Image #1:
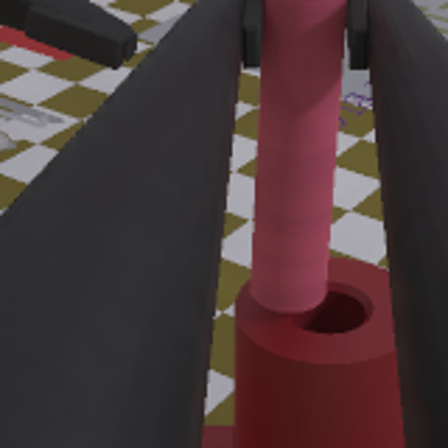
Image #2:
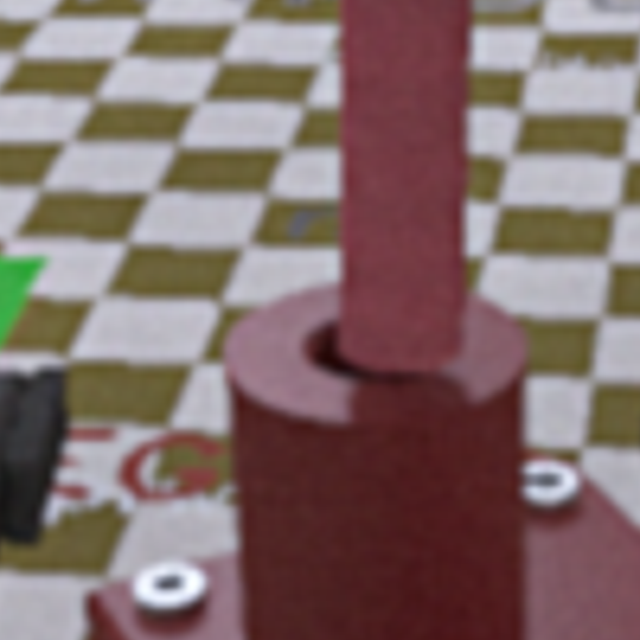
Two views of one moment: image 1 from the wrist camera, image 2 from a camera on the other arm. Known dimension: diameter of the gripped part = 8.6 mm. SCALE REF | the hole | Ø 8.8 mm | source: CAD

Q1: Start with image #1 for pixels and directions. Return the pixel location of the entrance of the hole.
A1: (327, 306)

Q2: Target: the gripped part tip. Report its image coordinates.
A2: (288, 288)

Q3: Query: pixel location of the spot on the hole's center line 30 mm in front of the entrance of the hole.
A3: (334, 63)

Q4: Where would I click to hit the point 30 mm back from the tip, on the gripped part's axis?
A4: (302, 51)

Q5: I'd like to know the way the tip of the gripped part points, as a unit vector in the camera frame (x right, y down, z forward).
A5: [-0.05, 0.91, 0.40]

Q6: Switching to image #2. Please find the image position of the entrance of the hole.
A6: (375, 346)

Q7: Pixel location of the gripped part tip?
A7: (401, 345)

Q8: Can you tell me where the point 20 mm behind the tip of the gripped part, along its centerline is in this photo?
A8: (405, 63)

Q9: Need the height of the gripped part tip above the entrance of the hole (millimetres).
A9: 2.2 mm

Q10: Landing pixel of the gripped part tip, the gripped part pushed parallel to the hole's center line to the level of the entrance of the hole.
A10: (402, 374)

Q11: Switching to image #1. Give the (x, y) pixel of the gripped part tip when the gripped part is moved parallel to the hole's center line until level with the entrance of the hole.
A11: (287, 305)

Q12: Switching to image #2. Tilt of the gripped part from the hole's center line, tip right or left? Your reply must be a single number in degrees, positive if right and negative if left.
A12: -2

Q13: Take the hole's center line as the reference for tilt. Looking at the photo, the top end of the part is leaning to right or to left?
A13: right

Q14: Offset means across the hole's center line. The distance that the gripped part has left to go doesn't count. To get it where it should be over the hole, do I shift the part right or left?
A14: left

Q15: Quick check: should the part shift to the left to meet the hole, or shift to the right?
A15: It should shift to the left.

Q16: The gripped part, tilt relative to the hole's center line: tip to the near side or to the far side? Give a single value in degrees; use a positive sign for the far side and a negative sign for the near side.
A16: -4

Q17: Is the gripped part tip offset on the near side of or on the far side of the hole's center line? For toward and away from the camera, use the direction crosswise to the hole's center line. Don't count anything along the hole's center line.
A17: Near side

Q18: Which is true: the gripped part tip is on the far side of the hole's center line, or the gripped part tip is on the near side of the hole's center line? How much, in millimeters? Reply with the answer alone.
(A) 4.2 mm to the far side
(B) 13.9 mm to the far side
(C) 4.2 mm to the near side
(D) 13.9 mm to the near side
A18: C

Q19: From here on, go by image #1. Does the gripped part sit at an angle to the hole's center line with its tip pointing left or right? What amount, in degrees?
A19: Left, 2 deg

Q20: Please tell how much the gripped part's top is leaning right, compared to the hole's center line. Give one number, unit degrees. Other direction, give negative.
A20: 2
